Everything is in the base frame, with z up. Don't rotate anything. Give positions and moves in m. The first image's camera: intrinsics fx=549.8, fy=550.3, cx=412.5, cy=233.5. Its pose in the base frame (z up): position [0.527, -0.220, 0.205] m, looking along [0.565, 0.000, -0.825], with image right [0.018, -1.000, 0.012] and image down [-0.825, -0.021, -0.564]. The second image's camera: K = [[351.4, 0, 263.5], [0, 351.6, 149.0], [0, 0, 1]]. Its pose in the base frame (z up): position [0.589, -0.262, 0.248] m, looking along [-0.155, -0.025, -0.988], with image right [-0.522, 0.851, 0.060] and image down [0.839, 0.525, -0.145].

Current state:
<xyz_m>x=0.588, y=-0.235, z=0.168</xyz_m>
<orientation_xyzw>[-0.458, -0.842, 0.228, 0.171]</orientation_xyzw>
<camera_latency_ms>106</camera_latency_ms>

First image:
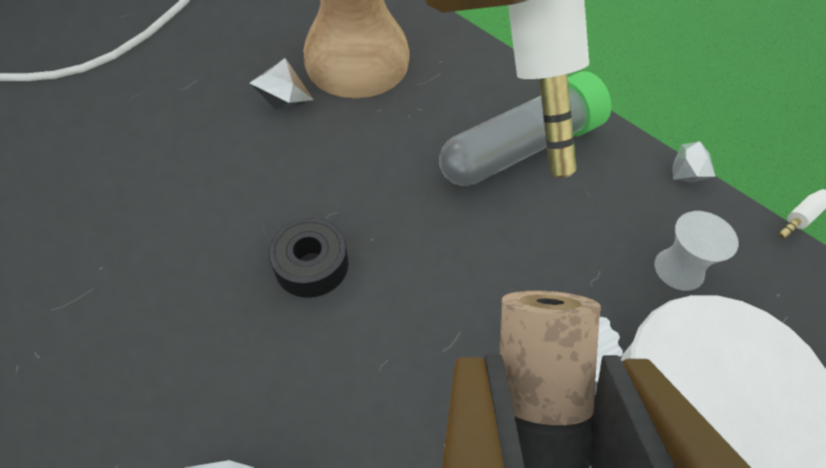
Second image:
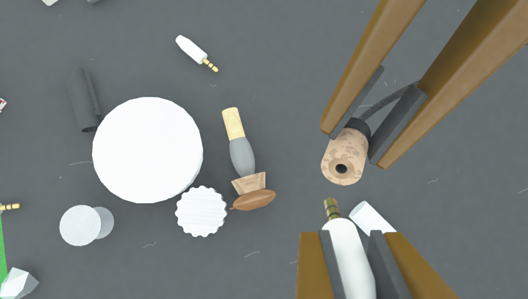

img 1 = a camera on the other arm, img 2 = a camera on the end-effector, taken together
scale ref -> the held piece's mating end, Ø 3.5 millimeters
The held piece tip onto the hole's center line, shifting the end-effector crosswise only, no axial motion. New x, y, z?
x=0.589, y=-0.234, z=0.167
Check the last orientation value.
[-0.458, -0.842, 0.228, 0.171]
